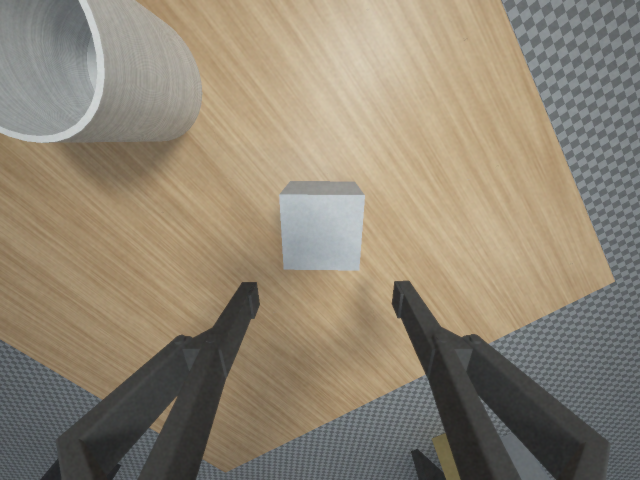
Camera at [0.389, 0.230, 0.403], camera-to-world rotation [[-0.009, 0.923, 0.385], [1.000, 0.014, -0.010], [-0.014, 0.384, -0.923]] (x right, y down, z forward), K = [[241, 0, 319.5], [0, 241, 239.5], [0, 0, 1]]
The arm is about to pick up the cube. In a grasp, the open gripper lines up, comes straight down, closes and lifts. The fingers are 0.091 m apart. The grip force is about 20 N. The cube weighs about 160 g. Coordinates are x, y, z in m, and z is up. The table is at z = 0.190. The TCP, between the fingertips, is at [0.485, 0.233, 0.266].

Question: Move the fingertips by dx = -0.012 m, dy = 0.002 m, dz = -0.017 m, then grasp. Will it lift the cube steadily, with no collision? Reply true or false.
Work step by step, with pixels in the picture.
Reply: Open fingertips: [266, 266] and [391, 265]
Their height above the table: 0.059 m
Way in: clear.
Between the pads: nothing. They close 0.003 m short of it.
Answer: false

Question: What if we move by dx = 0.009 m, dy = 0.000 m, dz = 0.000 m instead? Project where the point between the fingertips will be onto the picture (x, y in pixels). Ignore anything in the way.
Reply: [325, 304]

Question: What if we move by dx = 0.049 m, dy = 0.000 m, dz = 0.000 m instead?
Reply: [324, 347]
